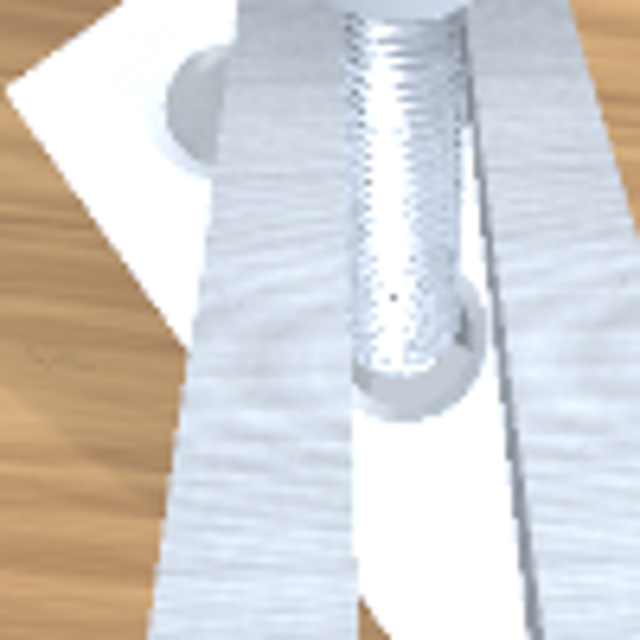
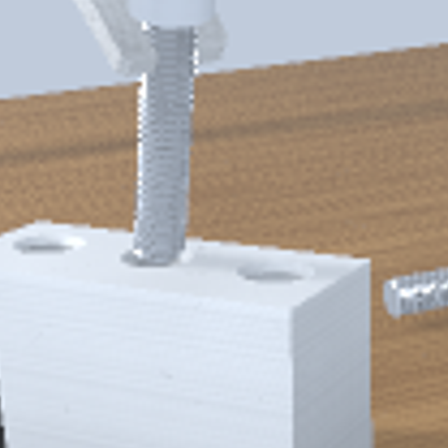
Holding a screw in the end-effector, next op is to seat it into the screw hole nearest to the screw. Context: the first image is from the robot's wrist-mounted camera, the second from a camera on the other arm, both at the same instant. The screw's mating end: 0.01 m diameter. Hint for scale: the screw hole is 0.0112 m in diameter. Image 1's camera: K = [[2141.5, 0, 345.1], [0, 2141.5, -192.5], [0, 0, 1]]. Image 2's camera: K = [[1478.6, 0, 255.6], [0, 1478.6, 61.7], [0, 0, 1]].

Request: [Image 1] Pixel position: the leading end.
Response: (397, 324)
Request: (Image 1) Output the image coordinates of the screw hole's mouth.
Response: (402, 334)
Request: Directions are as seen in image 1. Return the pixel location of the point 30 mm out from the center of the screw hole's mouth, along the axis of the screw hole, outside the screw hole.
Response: (371, 264)
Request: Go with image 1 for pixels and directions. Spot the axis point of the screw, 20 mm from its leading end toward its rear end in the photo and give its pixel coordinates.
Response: (397, 189)
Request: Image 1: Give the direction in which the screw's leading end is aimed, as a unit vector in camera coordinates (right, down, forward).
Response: [0.02, 0.68, 0.73]
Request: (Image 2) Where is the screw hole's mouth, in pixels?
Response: (157, 257)
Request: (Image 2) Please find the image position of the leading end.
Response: (159, 248)
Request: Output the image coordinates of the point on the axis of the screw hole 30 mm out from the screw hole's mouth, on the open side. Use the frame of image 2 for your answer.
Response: (153, 102)
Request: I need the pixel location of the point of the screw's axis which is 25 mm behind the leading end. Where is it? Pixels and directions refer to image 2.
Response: (165, 136)
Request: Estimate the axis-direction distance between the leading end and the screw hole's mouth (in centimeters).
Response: 0.17
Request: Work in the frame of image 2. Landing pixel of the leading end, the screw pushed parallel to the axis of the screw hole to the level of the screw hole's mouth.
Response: (159, 257)
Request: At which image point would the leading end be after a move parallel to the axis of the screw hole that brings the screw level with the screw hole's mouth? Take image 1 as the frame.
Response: (398, 327)
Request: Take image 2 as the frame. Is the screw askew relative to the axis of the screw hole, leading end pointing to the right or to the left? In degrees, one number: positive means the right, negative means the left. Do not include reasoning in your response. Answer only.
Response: -3
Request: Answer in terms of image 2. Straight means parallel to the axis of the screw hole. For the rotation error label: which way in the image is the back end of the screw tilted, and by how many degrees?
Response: Right, 3°
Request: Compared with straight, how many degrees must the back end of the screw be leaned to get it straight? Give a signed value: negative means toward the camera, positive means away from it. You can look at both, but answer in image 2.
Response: +20°
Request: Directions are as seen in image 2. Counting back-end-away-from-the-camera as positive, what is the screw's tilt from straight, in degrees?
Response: -20 degrees
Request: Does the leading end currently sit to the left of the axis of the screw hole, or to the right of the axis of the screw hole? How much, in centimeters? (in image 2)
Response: 0.04 cm right
